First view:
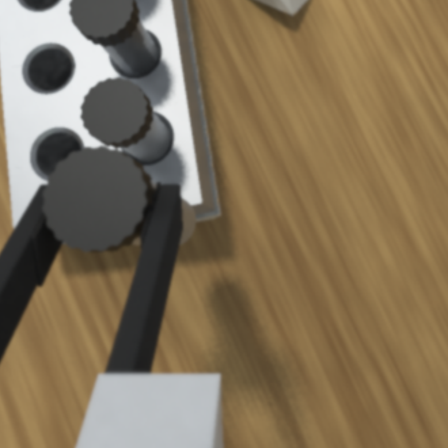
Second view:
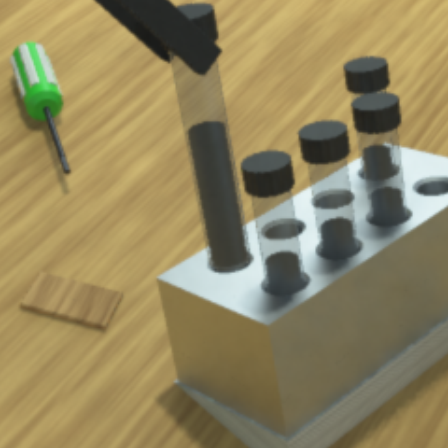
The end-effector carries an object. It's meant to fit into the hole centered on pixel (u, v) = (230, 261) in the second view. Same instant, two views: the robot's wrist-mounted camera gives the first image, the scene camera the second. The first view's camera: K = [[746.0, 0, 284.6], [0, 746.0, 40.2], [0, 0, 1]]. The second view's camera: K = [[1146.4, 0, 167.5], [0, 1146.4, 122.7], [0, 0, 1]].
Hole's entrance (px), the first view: (57, 154)
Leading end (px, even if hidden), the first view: (171, 221)
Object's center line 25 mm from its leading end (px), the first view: (155, 216)
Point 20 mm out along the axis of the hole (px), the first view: (36, 144)
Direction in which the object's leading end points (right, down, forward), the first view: [0.00, 0.28, 0.96]
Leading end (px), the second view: (230, 260)
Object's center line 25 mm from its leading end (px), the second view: (217, 190)
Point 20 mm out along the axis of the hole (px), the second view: (221, 211)
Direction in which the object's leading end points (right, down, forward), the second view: [0.18, 0.91, 0.36]
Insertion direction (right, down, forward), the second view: [0.18, 0.91, 0.36]
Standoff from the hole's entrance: 25 mm
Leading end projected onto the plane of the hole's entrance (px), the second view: (242, 327)
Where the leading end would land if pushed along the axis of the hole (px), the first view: (183, 225)
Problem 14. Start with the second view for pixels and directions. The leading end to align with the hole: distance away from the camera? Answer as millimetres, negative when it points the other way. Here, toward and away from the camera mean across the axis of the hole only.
45
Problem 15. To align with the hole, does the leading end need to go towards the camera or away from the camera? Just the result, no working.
Away
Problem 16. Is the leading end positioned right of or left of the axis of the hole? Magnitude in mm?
0 mm
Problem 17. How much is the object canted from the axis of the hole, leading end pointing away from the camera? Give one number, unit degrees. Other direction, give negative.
0
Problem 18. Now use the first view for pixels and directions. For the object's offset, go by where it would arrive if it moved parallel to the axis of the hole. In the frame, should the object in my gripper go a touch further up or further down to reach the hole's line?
up
